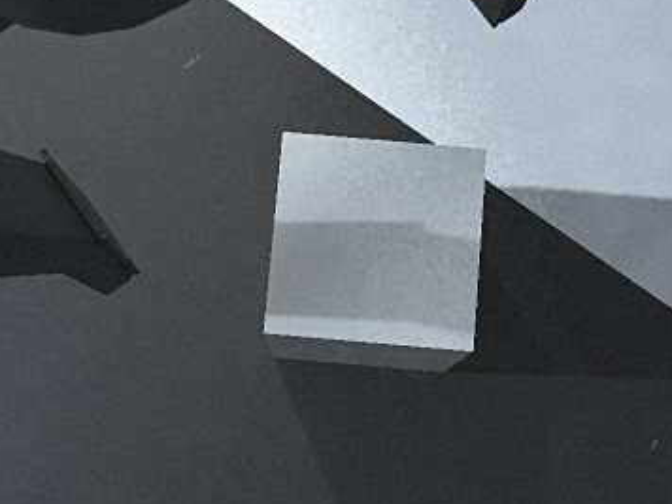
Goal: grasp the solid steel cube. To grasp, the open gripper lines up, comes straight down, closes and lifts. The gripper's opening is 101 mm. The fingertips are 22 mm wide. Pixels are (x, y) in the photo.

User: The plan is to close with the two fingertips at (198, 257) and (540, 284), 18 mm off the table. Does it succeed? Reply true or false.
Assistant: true
